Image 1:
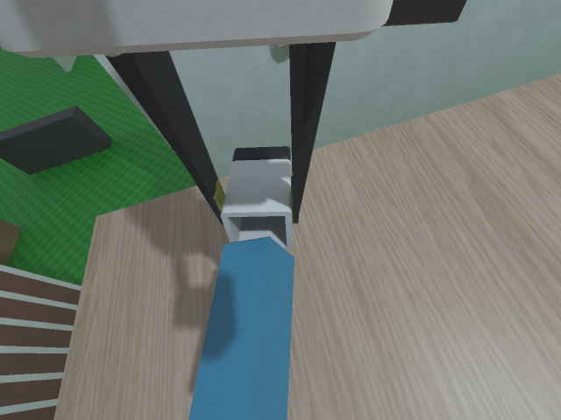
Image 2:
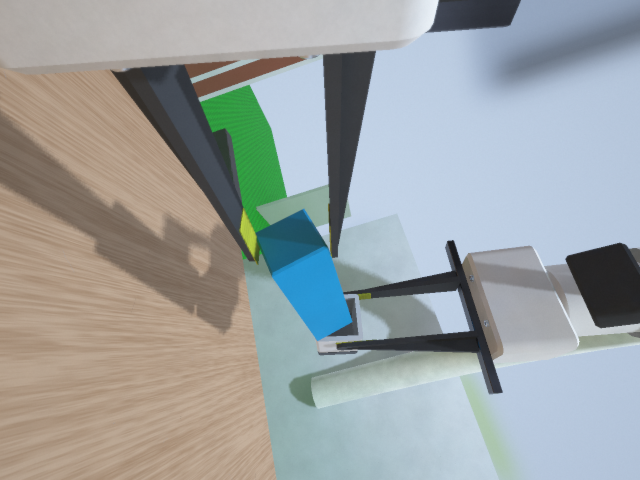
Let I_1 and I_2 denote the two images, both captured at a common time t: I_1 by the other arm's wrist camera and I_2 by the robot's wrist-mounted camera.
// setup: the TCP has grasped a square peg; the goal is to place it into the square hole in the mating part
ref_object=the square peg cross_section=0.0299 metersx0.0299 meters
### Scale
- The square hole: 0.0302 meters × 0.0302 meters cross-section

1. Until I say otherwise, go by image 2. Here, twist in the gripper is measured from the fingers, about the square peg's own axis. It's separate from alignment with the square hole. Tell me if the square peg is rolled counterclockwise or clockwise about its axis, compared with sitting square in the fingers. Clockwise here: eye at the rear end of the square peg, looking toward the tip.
Counterclockwise
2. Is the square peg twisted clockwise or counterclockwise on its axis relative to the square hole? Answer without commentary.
Counterclockwise
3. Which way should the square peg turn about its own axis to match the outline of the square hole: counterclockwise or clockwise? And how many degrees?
Clockwise, 24°
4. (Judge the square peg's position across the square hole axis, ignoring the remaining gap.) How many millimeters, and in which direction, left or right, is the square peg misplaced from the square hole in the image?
8.6 mm, left
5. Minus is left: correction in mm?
8.6 mm
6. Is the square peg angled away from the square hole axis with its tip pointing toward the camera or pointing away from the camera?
Toward
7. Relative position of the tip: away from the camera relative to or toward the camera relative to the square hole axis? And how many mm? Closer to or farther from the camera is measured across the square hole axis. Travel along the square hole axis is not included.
Toward, 0.6 mm
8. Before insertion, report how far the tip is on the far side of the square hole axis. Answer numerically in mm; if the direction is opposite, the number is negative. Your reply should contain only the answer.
-0.6
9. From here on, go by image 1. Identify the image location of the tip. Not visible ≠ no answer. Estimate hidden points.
(260, 249)
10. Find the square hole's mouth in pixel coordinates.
(259, 233)
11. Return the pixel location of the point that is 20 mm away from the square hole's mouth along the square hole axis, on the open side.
(256, 265)
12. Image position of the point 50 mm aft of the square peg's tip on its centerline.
(248, 346)
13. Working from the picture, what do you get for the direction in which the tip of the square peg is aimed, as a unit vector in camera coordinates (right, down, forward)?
[0.07, -0.85, 0.51]
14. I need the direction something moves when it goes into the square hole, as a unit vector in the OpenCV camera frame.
[0.01, -0.76, 0.65]
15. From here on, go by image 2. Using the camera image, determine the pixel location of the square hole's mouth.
(337, 316)
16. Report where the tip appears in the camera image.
(326, 315)
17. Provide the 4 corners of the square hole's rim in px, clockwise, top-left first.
(318, 299), (354, 297), (358, 335), (319, 337)
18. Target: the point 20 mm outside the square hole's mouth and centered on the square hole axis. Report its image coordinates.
(338, 308)
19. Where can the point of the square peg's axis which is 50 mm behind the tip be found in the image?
(312, 287)
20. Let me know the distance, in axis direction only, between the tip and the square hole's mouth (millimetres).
5.2 mm
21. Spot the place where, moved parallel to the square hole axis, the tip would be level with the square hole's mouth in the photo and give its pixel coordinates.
(326, 317)
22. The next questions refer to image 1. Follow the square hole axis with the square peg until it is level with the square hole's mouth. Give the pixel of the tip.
(261, 241)
